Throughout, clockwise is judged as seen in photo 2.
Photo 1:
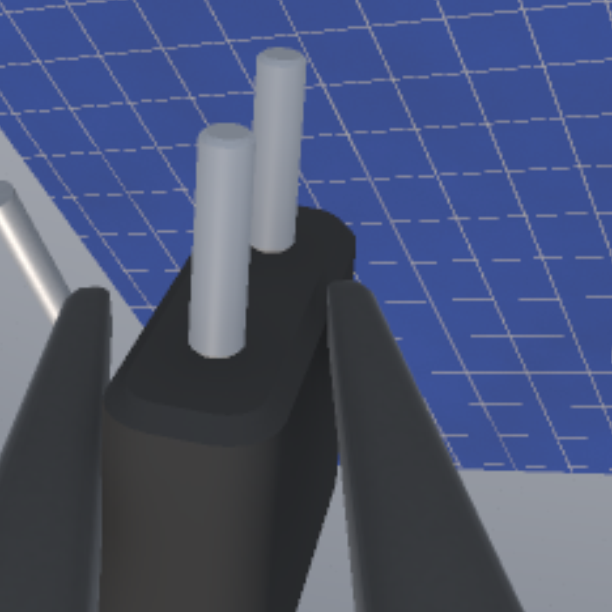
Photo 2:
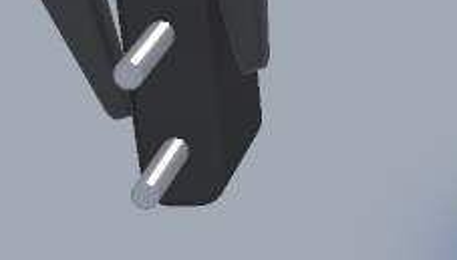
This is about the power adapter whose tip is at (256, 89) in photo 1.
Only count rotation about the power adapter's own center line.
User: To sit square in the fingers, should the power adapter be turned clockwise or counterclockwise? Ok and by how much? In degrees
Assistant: Counterclockwise, 15.3 degrees
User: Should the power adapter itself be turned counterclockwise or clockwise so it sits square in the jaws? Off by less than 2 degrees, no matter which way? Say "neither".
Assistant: Counterclockwise
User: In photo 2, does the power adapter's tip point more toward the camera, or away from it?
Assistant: Toward
